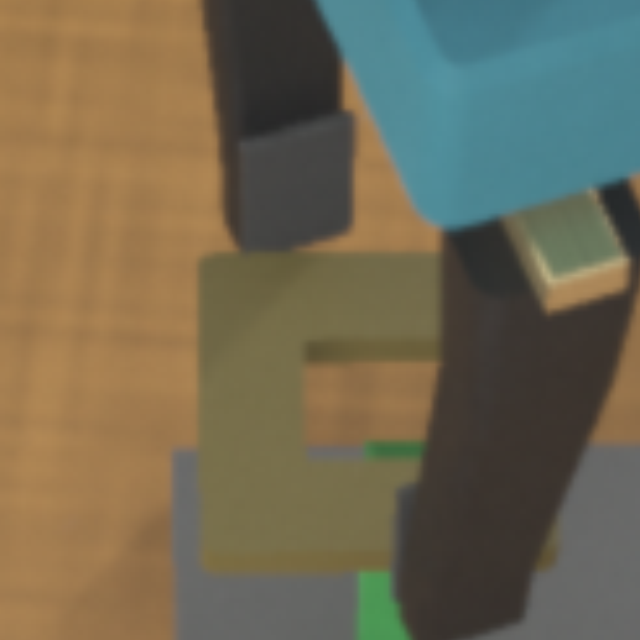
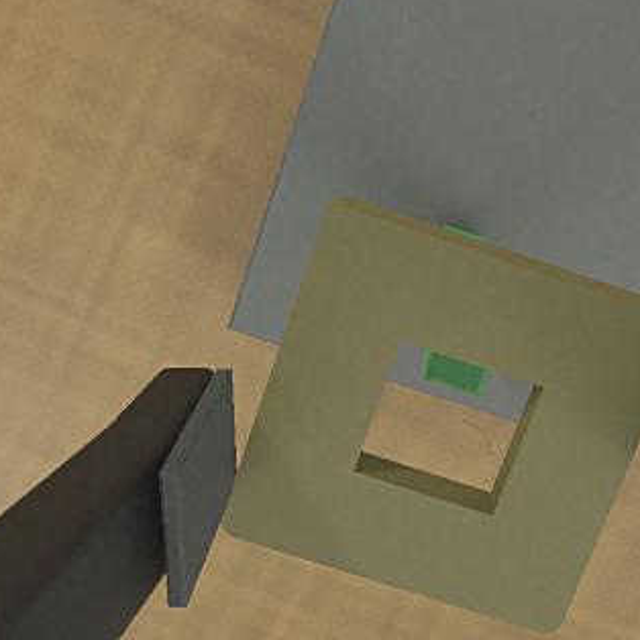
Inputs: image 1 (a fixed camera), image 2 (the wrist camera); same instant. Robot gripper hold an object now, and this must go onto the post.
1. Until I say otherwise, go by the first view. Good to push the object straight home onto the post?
Yes. It's lined up and straight, so guide it straight on.
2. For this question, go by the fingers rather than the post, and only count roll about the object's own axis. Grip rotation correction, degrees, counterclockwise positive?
+19°
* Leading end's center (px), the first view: (374, 422)
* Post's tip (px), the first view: (397, 462)
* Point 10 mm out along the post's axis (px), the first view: (399, 422)
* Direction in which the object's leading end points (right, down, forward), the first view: [-0.04, 0.50, 0.87]
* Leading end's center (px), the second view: (447, 409)
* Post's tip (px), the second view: (462, 365)
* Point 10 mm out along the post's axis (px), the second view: (463, 396)
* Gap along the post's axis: 8 mm
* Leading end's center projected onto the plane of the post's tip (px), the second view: (447, 382)
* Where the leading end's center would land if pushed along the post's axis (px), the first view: (373, 455)
